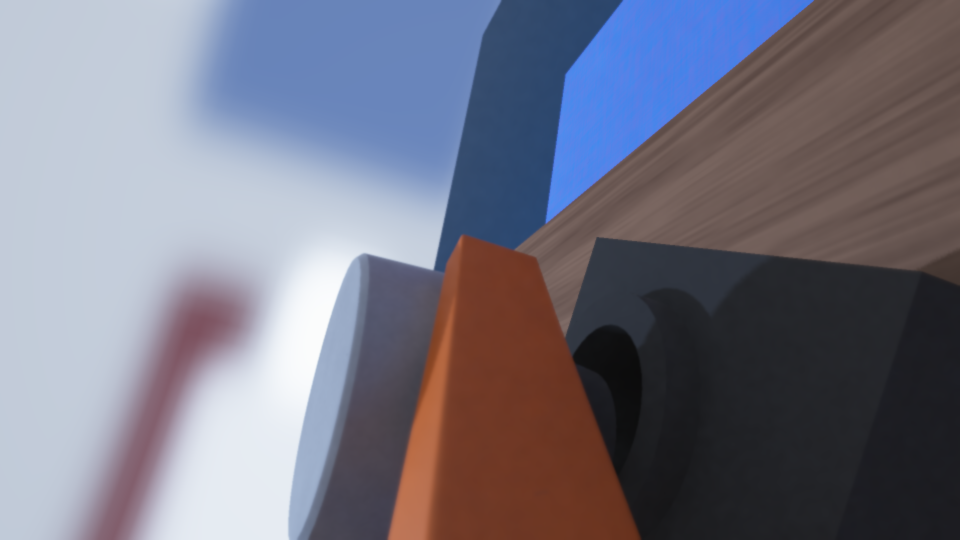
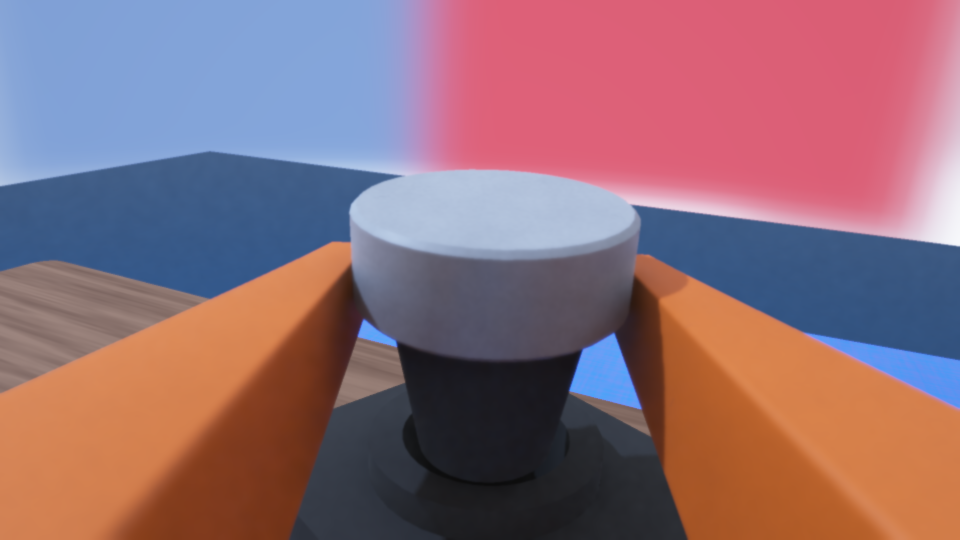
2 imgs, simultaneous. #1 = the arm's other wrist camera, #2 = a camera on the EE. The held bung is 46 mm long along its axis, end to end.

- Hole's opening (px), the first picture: (591, 410)
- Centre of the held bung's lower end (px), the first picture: (578, 439)
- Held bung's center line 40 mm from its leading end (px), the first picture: (359, 399)
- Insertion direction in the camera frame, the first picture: [0.92, 0.28, 0.26]
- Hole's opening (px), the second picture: (486, 432)
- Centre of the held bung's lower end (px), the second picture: (484, 437)
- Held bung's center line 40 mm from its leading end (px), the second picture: (493, 236)
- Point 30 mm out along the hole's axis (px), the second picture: (493, 292)
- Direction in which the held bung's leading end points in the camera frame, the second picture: [-0.03, 0.93, 0.38]
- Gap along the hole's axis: 3.2 mm
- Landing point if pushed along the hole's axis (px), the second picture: (484, 452)
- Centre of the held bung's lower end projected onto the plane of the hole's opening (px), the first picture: (594, 443)
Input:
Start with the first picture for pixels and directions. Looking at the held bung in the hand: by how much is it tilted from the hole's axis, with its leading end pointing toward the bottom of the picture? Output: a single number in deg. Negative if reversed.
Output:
-3
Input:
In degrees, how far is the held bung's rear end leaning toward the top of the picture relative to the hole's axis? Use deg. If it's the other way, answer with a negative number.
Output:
-3
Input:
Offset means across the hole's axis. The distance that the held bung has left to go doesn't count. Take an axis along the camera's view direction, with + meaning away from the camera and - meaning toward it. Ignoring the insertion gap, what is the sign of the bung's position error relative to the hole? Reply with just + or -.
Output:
-
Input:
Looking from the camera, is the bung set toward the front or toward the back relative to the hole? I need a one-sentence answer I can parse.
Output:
It is set toward the front.
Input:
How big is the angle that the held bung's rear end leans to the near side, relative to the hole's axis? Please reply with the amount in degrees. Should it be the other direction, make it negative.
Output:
1
